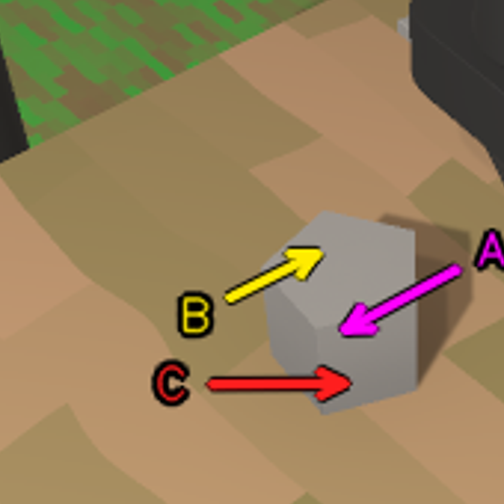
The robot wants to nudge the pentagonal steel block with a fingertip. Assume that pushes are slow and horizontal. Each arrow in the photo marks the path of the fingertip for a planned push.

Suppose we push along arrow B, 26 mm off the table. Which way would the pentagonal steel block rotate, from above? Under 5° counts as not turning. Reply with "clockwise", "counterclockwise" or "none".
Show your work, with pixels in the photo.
The push goes from (229, 298) to (316, 254).
In the photo, it goes mostly right.
The center of mass is at (348, 312). Projected to the push's height, it's at (348, 298).
The push's line passes above the center of mass.
Pushing right, above the center of mass, turns it clockwise.
Answer: clockwise
